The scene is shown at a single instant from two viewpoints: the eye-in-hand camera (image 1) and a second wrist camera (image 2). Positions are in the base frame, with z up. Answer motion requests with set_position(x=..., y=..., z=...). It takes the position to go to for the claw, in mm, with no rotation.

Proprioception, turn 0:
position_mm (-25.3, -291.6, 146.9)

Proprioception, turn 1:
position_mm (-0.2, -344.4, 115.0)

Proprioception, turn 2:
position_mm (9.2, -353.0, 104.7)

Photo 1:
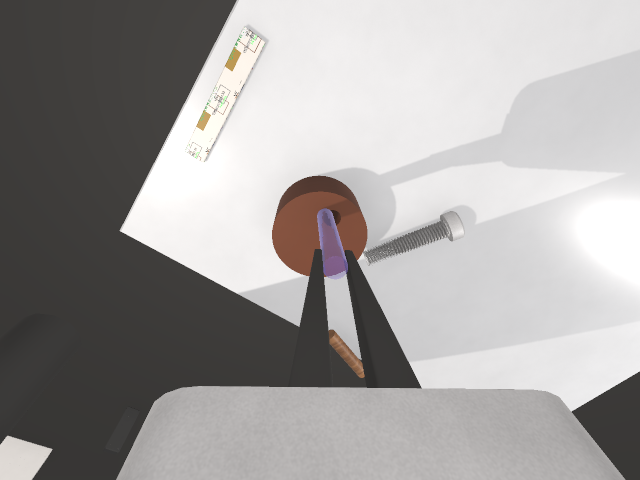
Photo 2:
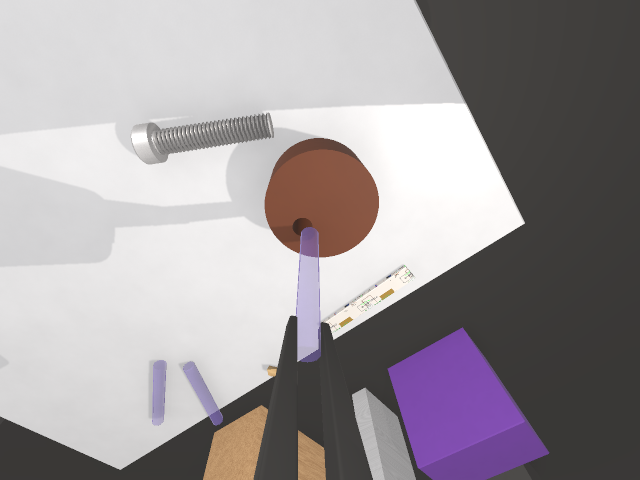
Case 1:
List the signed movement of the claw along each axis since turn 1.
(9.4, -8.6, -10.3)

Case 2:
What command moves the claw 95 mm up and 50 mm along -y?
set_position(x=9.2, y=-403.0, z=199.7)
